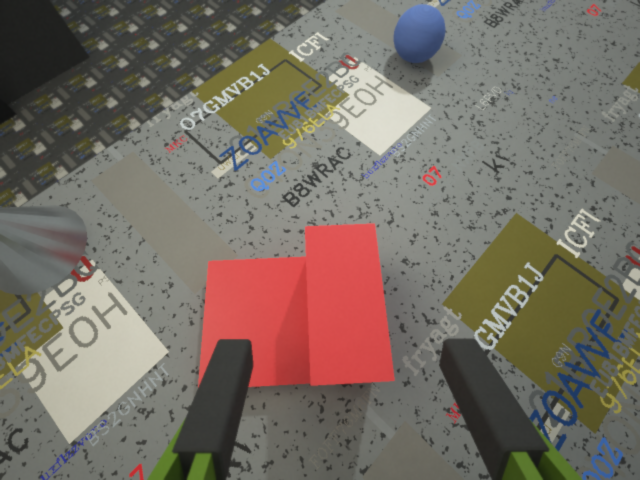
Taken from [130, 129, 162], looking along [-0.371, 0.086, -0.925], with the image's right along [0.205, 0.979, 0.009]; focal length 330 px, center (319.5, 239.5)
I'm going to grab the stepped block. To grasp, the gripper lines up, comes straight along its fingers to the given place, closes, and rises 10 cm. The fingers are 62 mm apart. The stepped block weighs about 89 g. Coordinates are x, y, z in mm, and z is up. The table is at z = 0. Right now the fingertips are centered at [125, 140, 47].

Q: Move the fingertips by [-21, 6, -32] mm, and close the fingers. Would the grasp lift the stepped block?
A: Yes.

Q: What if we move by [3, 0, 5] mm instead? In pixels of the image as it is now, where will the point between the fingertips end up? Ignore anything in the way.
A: [350, 362]

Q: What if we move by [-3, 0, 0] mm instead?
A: [345, 344]

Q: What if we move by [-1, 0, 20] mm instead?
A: [352, 344]
